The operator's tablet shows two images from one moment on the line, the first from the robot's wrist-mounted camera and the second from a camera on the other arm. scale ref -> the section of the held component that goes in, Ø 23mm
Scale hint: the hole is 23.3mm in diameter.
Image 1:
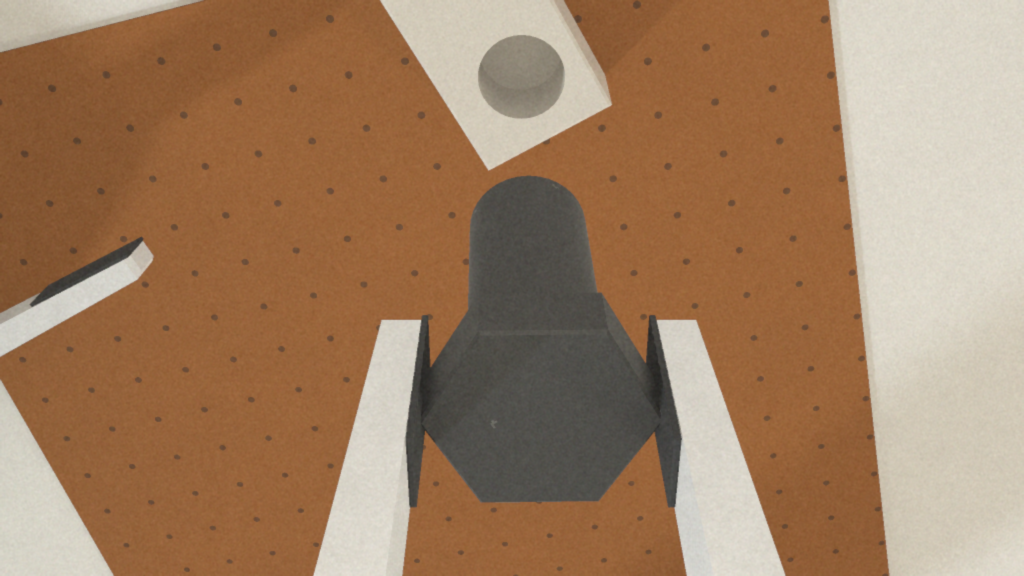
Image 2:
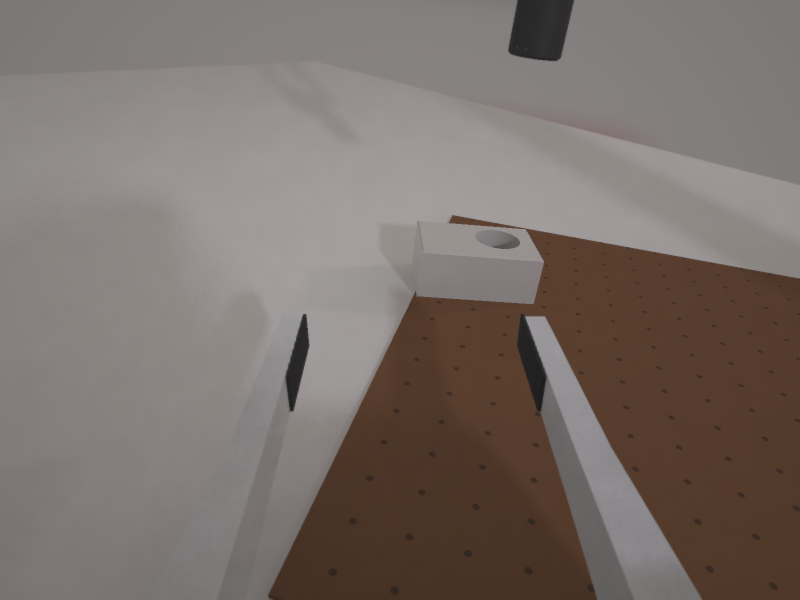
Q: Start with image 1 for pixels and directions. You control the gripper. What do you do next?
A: It's lined up and straight, so slide it straight in.
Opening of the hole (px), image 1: (521, 77)
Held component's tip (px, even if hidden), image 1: (527, 225)
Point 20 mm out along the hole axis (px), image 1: (522, 104)
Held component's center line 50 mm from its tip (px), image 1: (537, 369)
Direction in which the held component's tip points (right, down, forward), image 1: [-0.02, -0.51, 0.86]
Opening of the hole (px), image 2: (497, 239)
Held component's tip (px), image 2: (533, 56)
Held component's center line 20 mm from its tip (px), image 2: (544, 5)
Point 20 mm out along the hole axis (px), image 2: (504, 202)
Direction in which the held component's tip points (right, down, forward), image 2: [-0.11, 0.87, 0.49]
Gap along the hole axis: 87 mm
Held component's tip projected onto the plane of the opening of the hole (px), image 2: (497, 239)
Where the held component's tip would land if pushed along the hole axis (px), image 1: (521, 77)
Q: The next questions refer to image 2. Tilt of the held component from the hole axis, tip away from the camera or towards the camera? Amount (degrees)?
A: Towards, 1°
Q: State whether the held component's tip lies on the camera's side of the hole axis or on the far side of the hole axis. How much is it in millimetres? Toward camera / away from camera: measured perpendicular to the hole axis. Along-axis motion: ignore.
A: 0 mm
